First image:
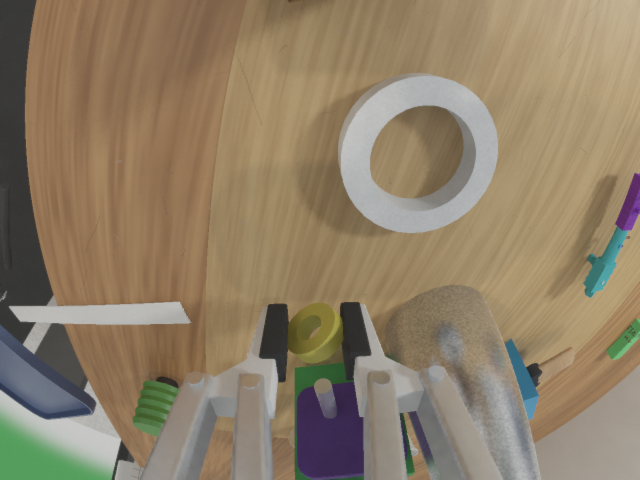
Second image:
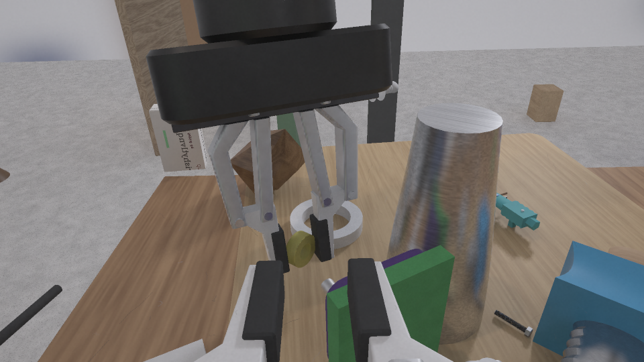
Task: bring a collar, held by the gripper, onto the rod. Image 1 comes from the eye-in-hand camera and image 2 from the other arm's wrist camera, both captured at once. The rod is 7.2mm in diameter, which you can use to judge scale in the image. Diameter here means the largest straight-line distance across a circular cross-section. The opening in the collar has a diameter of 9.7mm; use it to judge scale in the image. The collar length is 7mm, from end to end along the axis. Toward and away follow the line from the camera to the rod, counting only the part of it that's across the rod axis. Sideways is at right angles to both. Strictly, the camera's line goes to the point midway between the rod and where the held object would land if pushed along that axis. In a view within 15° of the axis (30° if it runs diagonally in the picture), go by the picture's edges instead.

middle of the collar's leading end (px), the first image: (320, 337)
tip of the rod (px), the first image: (322, 385)
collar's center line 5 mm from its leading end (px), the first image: (312, 330)
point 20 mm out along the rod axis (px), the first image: (315, 361)
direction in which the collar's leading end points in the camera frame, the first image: [0.54, 0.67, 0.51]
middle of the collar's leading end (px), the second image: (305, 251)
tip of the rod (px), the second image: (327, 284)
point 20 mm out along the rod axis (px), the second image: (308, 261)
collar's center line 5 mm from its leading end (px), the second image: (298, 248)
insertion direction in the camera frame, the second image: [0.48, 0.43, -0.76]
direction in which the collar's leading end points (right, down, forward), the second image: [0.80, 0.28, -0.53]
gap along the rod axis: 31 mm
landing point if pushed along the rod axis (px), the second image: (332, 285)
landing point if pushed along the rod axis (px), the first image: (330, 379)
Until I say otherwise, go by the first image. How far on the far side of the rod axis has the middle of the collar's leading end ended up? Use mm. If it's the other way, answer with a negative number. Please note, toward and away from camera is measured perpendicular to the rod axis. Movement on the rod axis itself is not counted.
2
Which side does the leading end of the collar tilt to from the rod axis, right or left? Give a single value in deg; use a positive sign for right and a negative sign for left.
24.5
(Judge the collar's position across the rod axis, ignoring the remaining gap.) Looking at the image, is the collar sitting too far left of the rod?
No
